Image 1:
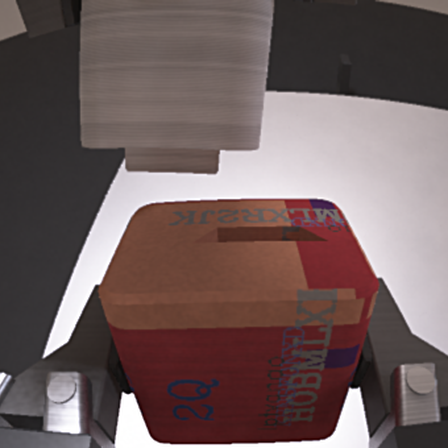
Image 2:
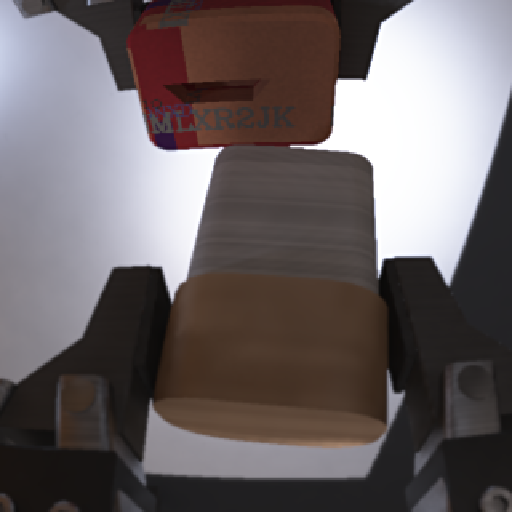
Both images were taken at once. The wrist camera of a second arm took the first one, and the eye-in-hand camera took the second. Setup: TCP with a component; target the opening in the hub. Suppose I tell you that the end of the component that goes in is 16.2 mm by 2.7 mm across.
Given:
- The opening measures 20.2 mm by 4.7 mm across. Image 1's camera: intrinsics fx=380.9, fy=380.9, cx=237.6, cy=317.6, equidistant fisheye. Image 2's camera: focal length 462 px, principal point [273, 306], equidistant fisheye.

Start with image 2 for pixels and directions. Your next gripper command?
Swing the component's back end 5 deg right and 6 deg toward the camera, pivoting on its tip. Shift the component 15.4 mm left and 11.9 mm toward the camera. Then push it straight in.
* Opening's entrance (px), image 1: [259, 233]
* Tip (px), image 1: [172, 171]
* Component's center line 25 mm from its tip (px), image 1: [178, 28]
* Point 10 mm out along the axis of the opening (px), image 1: [260, 171]
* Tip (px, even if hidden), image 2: [295, 162]
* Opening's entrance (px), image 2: [217, 91]
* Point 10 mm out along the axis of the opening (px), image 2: [212, 120]
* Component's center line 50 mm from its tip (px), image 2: [269, 423]
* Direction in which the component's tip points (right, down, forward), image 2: [0.10, -0.88, 0.46]
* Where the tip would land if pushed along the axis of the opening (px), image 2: [294, 144]
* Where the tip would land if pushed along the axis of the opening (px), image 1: [175, 201]
